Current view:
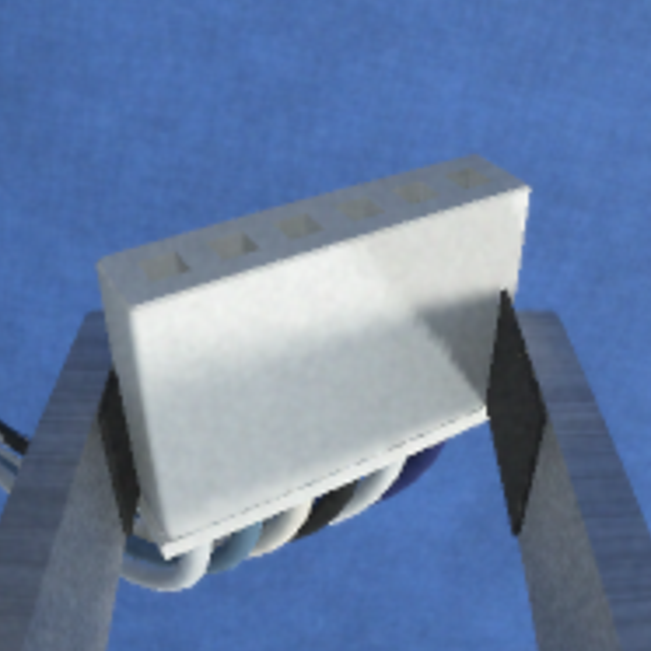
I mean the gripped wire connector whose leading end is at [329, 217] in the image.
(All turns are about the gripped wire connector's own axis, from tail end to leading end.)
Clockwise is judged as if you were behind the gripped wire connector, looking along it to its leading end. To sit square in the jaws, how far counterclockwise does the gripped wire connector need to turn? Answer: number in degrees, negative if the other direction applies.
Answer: 31
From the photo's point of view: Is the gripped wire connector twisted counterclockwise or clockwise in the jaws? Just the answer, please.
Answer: Counterclockwise
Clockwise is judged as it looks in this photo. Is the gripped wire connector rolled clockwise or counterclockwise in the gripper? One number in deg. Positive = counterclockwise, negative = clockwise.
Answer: 31
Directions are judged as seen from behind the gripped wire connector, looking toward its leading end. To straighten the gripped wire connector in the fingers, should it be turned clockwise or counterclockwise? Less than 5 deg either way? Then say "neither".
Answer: Counterclockwise
